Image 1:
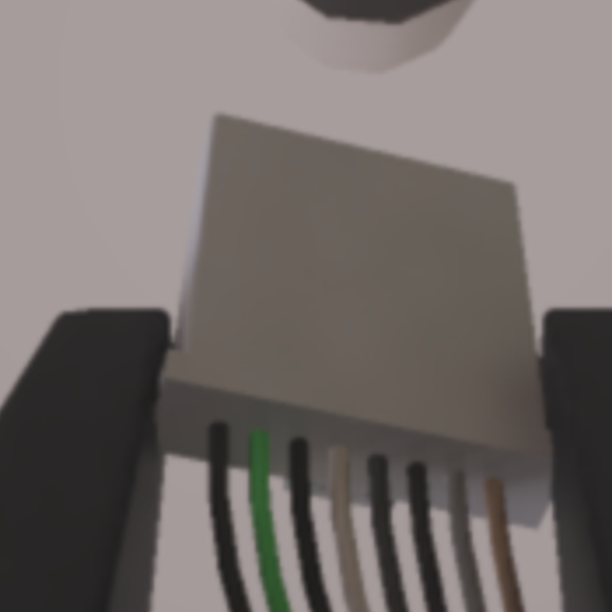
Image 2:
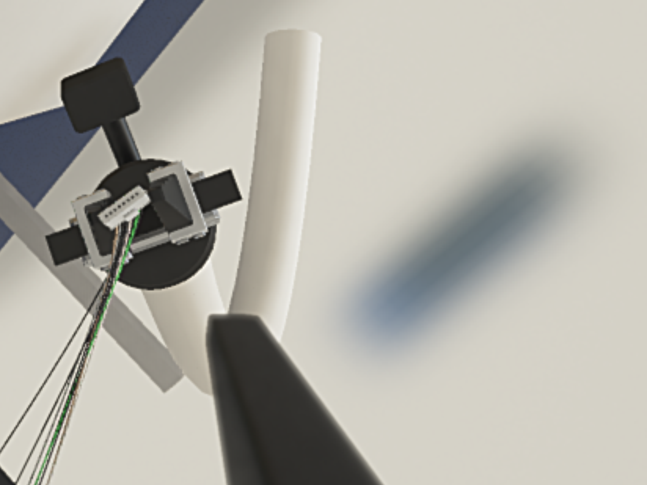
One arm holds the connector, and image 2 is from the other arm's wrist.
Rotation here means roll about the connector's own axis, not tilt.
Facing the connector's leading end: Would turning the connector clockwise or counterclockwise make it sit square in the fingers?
clockwise
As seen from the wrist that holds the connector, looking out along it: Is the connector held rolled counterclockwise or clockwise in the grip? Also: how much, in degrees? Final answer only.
clockwise, 16.3°
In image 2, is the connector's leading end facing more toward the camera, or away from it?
toward
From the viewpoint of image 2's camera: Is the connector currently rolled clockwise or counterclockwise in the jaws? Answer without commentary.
counterclockwise
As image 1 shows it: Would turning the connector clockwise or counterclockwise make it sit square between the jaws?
counterclockwise
